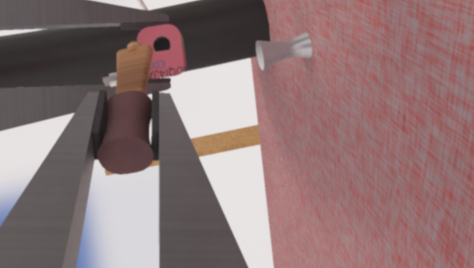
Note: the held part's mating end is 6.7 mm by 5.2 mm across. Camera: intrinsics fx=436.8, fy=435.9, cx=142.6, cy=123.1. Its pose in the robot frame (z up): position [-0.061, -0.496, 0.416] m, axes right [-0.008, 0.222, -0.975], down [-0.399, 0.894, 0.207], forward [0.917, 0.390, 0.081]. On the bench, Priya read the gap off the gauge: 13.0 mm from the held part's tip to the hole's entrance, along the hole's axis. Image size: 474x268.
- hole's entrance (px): [161, 45]
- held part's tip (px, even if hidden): [135, 47]
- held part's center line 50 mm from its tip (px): [128, 119]
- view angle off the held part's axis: 26 degrees
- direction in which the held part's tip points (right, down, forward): [0.03, -0.59, 0.81]
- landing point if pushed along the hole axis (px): [140, 48]
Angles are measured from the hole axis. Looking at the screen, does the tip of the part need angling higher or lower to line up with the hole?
Lower
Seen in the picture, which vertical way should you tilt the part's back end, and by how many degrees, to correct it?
Up, 29°
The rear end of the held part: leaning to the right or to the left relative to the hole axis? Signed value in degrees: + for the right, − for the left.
6
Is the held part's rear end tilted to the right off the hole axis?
yes
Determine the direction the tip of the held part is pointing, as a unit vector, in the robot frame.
[0.97, -0.21, -0.08]
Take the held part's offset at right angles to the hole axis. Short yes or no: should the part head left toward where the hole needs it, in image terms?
No
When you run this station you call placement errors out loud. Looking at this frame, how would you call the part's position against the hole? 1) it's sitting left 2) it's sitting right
1
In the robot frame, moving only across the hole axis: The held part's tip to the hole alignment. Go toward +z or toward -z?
-z
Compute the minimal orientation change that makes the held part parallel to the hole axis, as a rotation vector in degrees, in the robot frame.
[3, 0, 30]
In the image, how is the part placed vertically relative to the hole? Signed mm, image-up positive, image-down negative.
-1 mm
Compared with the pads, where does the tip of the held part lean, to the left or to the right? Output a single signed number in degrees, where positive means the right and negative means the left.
0
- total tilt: 30 degrees
